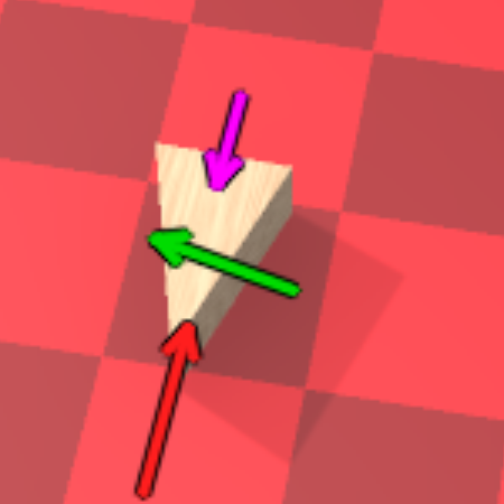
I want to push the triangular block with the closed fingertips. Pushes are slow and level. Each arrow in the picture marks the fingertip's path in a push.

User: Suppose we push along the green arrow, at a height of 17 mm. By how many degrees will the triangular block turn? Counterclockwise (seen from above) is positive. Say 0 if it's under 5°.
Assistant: -51
